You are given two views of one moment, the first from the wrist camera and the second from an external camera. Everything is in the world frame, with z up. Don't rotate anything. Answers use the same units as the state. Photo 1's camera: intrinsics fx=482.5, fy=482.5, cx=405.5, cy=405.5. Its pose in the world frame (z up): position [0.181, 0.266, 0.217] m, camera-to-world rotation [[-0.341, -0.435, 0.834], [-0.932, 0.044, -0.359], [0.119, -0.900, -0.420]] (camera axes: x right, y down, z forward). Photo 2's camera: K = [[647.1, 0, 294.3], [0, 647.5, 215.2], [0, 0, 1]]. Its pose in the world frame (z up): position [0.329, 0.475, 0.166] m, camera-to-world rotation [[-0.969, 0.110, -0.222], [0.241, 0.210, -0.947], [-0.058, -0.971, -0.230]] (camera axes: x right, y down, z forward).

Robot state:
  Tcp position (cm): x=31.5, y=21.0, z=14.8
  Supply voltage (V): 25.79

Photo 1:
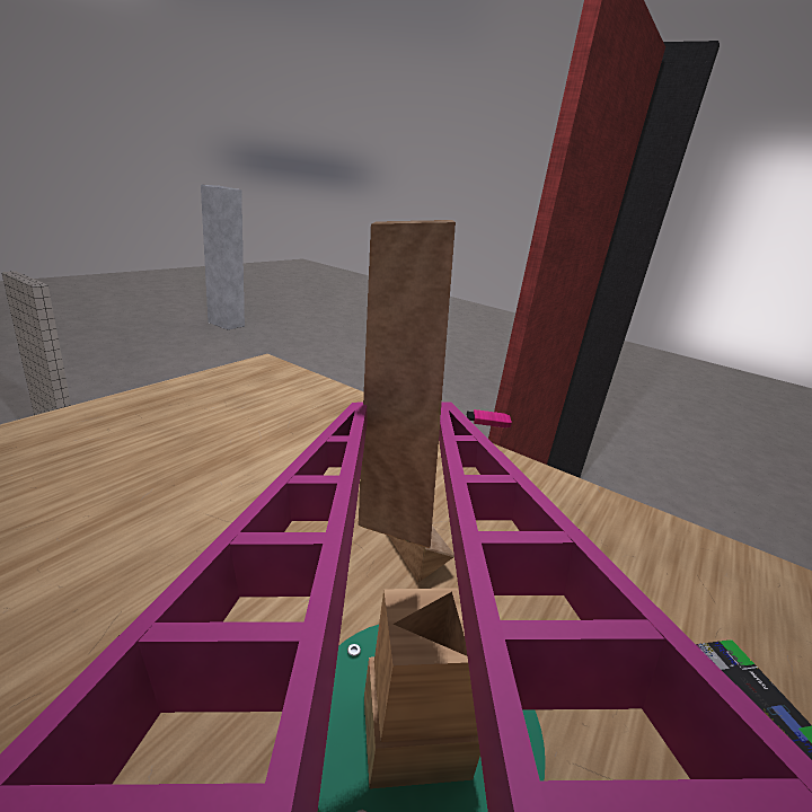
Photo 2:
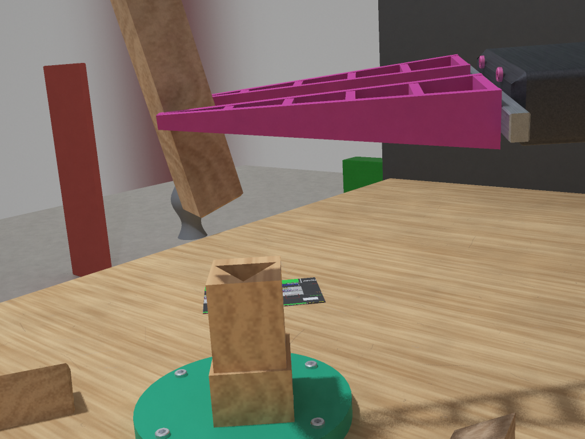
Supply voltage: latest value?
25.79 V
